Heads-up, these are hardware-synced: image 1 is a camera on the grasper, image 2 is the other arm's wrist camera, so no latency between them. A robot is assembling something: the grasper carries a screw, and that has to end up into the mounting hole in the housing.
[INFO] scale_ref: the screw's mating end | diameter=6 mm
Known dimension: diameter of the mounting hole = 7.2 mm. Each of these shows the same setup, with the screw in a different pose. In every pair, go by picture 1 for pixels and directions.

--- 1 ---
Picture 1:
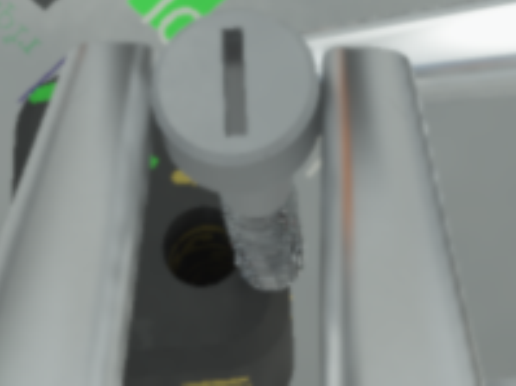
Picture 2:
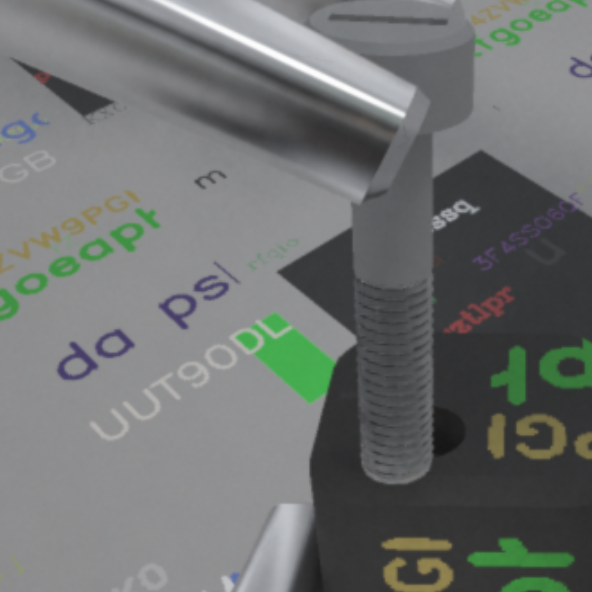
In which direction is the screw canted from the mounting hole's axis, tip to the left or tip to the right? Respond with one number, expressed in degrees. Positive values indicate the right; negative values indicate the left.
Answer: 2
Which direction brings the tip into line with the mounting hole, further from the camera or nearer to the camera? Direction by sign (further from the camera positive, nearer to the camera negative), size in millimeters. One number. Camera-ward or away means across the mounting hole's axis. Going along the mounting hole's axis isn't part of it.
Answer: 2.6

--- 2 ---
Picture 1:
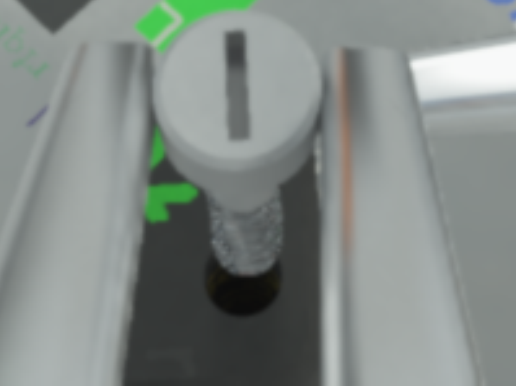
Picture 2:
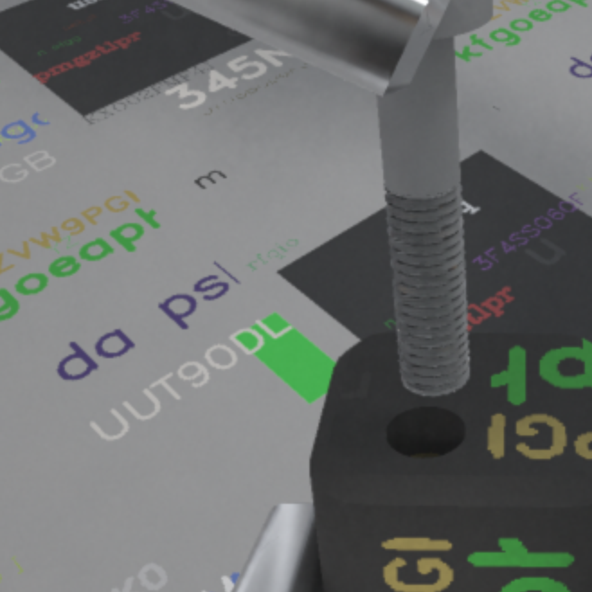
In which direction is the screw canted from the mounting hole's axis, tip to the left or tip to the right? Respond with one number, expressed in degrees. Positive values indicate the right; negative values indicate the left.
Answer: 0
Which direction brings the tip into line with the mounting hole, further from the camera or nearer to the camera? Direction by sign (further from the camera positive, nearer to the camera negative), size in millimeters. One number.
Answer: -1.1

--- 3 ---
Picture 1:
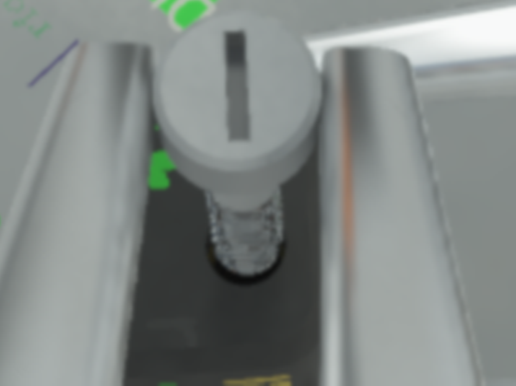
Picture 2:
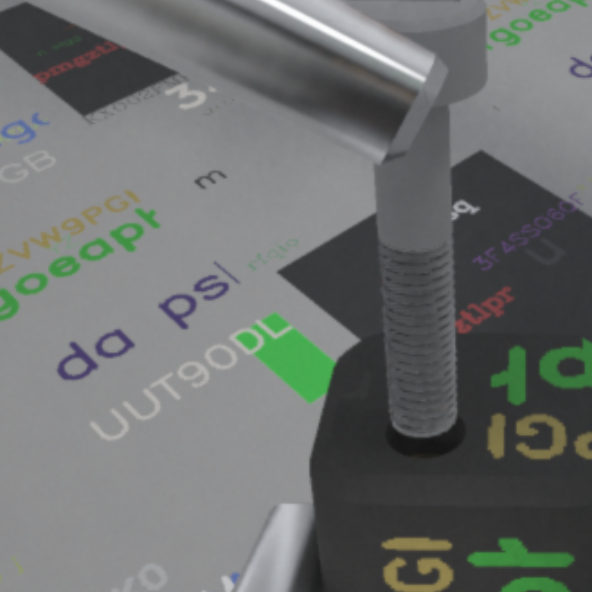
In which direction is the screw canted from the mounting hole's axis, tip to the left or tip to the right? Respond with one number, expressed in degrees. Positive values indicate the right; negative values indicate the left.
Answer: 0
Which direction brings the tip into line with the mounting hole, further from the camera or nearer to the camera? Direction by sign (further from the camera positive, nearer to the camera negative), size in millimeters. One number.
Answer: 0.1
